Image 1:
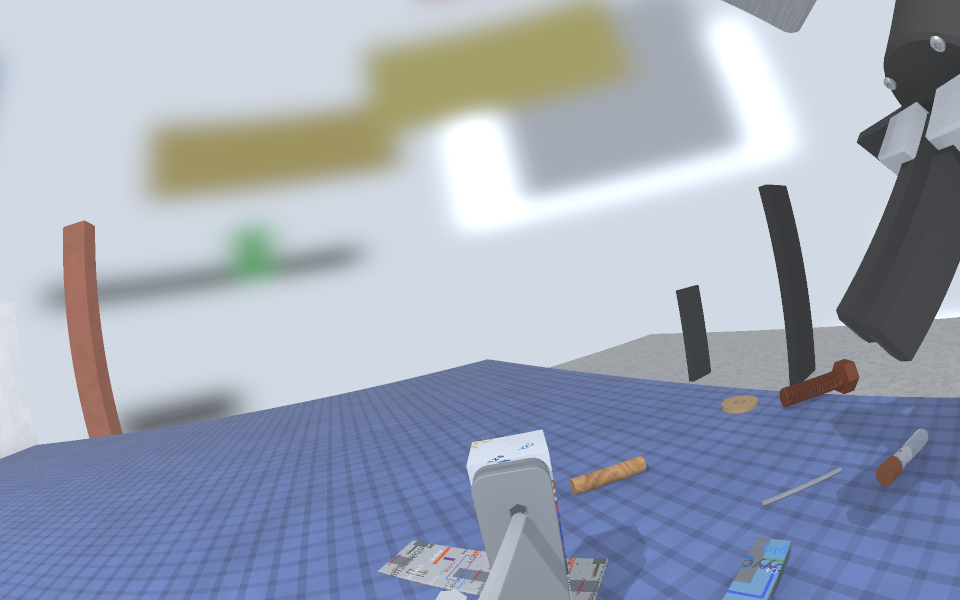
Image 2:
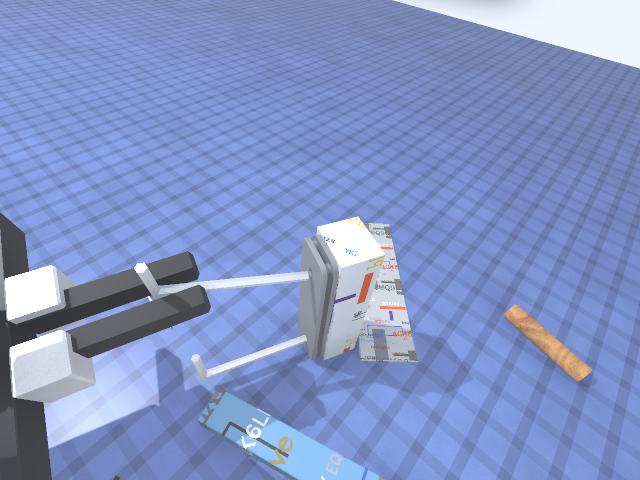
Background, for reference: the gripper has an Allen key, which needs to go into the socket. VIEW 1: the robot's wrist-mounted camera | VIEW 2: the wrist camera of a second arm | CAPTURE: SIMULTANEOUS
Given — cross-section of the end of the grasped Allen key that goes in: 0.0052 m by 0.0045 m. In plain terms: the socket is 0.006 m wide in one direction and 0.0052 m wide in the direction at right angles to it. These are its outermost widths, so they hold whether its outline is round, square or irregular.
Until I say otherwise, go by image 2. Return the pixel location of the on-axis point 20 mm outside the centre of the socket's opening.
[276, 284]

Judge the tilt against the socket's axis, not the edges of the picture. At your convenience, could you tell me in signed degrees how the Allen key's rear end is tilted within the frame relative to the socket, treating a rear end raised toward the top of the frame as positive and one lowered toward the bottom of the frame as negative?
+11°

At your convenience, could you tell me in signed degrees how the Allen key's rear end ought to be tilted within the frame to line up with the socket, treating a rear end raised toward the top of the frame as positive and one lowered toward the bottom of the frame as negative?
-11°

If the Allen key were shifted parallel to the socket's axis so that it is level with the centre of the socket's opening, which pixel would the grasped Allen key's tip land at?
[311, 274]

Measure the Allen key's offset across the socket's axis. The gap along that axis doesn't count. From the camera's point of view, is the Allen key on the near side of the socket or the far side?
The far side.

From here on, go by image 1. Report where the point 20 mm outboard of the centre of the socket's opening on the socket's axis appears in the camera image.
[520, 543]

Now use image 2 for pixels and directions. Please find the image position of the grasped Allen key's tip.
[308, 275]

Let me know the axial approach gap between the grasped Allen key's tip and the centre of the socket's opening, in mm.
1.6

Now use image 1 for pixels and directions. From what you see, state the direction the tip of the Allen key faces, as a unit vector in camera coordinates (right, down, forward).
[0.26, 0.03, 0.97]

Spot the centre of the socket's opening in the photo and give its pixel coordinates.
[518, 512]

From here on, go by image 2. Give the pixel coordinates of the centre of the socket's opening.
[311, 273]

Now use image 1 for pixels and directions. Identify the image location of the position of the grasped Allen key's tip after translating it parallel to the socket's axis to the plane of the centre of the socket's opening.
[519, 515]

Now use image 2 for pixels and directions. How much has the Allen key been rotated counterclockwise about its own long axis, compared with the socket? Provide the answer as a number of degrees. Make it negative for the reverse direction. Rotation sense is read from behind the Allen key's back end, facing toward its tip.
-13

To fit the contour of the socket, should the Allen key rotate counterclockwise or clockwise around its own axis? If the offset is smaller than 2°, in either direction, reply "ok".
counterclockwise

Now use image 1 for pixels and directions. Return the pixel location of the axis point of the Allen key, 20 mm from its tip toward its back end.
[508, 548]

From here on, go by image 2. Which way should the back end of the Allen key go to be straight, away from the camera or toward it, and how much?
Toward the camera, 3 degrees.

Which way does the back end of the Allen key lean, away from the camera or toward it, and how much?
Away from the camera, 3 degrees.

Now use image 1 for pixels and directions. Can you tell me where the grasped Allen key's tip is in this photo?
[519, 517]

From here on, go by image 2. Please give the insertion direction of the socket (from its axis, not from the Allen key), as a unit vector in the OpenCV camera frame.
[0.92, -0.25, 0.32]

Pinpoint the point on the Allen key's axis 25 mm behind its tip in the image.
[262, 280]
